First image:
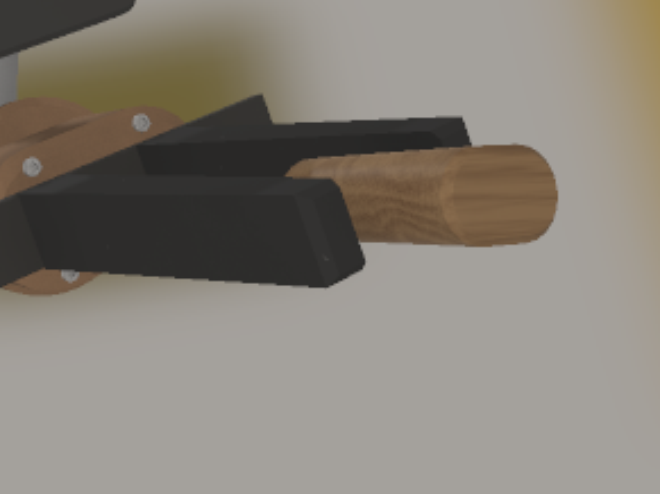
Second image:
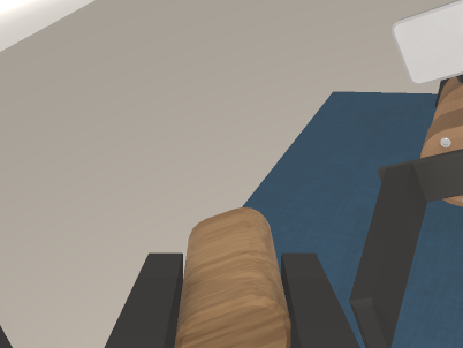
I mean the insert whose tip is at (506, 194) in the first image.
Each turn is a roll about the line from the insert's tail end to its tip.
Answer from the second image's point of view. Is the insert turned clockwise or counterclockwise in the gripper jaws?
counterclockwise
